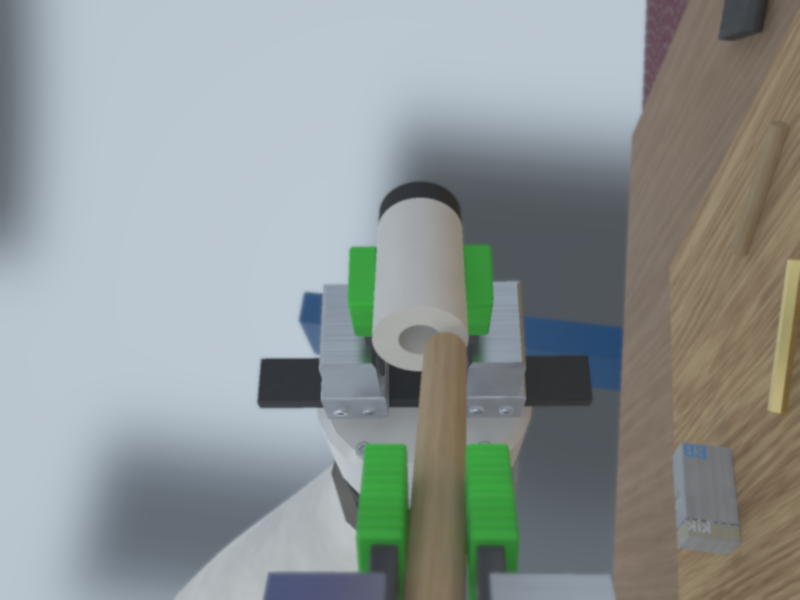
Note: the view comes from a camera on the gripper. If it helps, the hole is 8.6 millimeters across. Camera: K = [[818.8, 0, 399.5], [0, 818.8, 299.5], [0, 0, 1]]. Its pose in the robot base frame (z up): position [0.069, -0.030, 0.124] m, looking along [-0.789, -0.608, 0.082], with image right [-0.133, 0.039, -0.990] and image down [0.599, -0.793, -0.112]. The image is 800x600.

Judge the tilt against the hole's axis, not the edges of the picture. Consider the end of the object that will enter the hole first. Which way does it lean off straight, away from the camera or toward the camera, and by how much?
Away from the camera, 16°
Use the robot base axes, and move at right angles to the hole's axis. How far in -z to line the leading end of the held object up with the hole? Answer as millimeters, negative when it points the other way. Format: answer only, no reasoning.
-4.9
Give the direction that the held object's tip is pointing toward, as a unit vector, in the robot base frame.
[-0.99, -0.15, 0.05]
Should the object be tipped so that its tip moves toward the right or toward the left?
Its tip should move toward the left.
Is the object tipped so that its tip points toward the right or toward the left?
Its tip points toward the right.
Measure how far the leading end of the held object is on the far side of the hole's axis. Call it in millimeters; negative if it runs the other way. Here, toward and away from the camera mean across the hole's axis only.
1.0
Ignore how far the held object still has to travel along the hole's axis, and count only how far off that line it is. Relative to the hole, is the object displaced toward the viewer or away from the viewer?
Away from the viewer
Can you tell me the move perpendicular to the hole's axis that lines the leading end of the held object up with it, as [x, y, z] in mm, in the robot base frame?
[0.7, 0.7, 4.9]
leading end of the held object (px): (445, 350)
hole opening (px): (420, 339)
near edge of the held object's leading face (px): (445, 332)
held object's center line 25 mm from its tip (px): (441, 429)
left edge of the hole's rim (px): (398, 340)
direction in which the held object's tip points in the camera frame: [0.07, -0.48, 0.87]
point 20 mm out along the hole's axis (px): (420, 422)
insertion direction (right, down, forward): [0.02, -0.71, 0.71]
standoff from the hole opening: 1.9 mm
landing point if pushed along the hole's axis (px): (444, 343)
